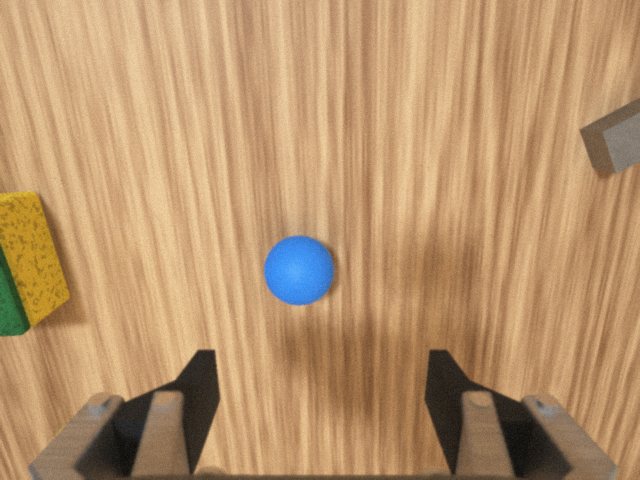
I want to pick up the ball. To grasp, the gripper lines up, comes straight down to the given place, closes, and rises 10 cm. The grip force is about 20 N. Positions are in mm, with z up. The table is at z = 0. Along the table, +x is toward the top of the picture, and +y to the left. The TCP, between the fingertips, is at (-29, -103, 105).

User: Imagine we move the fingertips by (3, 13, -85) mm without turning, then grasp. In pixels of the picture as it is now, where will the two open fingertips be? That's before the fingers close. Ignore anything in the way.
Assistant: (234, 257) and (358, 257)

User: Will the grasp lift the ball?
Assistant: Yes.
